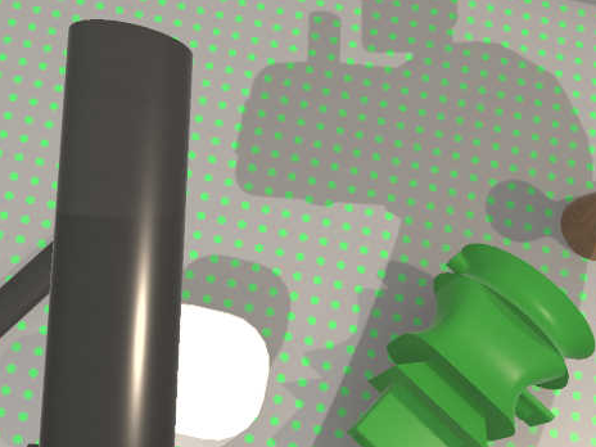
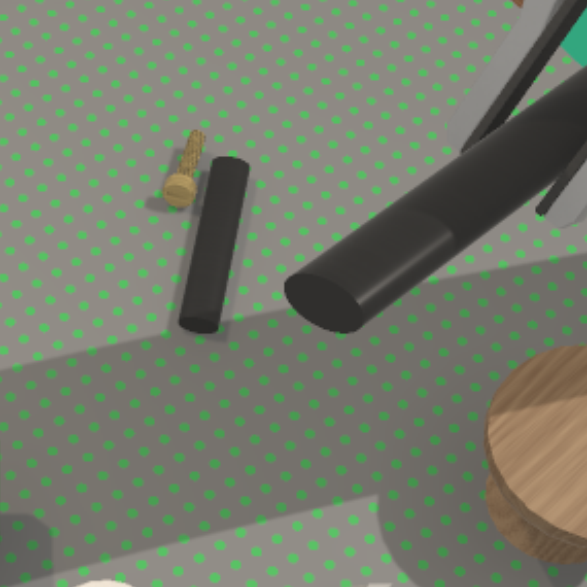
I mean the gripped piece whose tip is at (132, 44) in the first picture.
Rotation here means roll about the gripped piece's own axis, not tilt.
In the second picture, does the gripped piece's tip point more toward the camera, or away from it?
Toward
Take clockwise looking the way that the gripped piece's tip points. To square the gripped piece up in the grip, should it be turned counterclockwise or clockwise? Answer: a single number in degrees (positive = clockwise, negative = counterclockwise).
-22
